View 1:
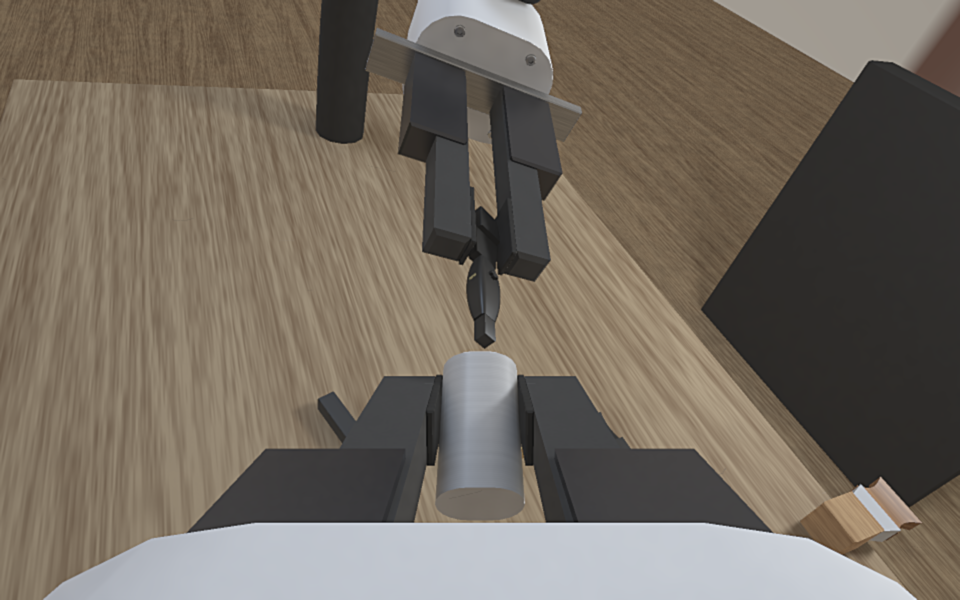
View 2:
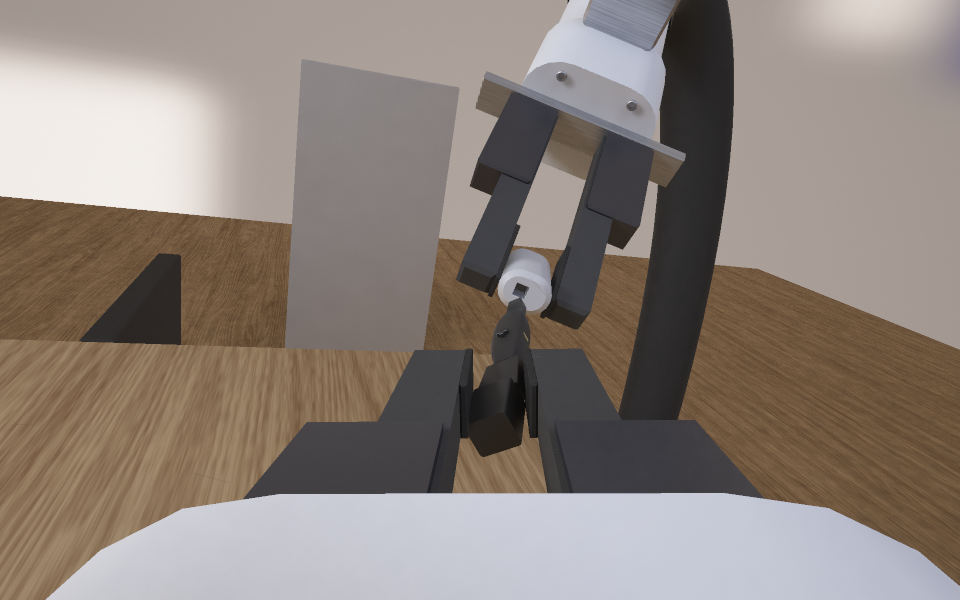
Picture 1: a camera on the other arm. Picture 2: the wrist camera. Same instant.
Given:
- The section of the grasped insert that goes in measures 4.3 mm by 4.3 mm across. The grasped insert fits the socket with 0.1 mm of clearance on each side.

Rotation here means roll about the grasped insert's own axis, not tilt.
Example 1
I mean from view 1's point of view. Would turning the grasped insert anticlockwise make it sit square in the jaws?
Yes
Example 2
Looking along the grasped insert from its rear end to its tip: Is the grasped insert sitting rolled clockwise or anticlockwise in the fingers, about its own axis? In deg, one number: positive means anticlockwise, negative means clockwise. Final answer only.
26
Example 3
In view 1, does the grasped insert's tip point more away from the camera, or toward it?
Toward
